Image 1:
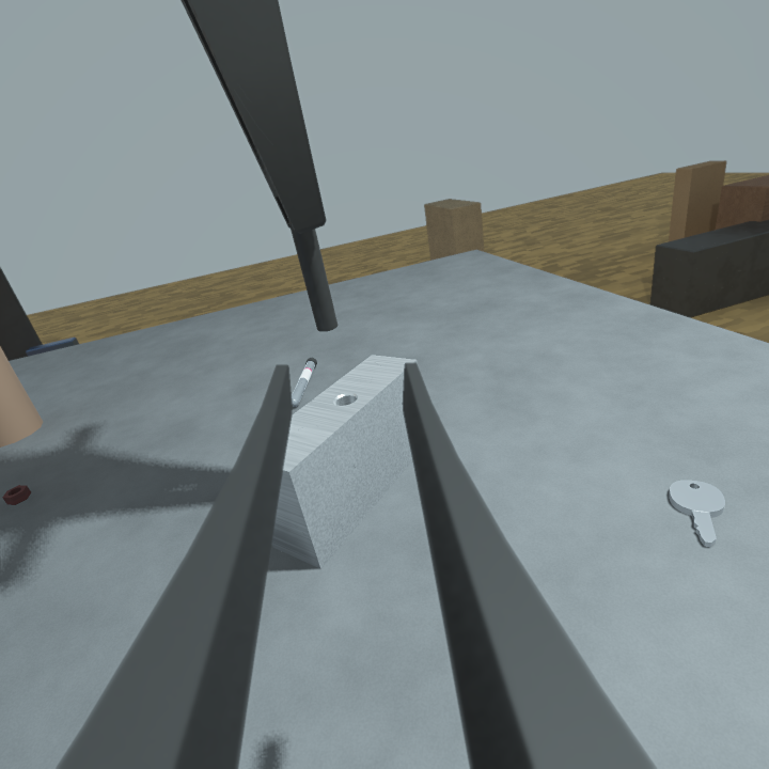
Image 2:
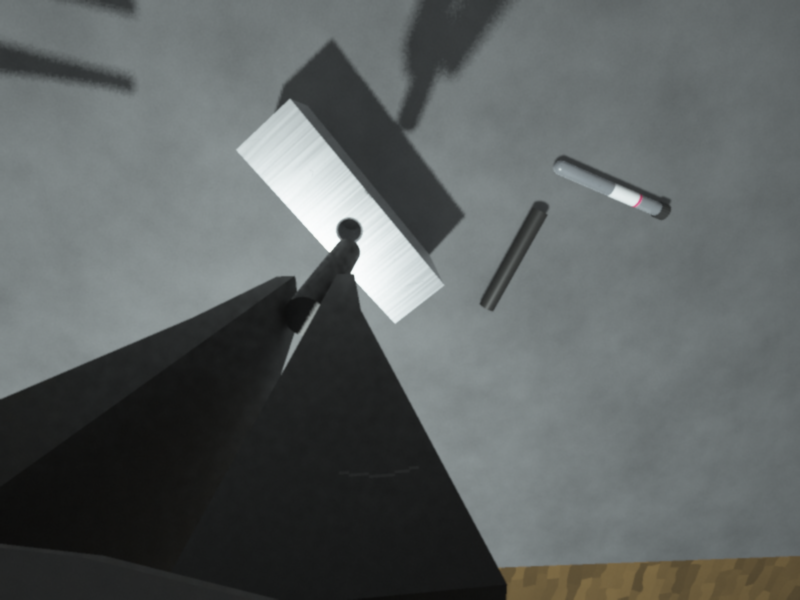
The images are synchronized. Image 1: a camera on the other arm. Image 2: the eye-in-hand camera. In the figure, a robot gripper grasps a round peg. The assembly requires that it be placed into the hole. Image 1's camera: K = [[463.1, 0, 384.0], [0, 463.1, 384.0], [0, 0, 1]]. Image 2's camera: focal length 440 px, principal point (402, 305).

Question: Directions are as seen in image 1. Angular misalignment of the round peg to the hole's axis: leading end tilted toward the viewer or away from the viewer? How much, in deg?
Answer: 6° away

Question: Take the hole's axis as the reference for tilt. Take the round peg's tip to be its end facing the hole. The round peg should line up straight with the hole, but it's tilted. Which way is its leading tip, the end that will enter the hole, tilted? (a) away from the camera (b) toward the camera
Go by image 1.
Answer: a

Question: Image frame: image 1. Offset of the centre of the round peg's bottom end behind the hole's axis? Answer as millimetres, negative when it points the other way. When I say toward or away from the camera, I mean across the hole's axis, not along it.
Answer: 1
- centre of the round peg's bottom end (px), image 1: (327, 326)
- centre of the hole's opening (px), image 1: (345, 399)
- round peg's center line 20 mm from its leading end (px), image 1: (318, 288)
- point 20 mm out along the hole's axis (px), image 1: (337, 365)
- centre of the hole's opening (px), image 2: (349, 230)
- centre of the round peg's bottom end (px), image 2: (347, 251)
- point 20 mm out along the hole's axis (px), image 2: (347, 240)
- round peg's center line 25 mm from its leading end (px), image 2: (336, 268)
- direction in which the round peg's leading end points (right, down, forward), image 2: [0.04, -0.35, 0.94]
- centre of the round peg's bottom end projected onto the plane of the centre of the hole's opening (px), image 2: (351, 230)
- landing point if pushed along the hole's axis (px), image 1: (344, 398)
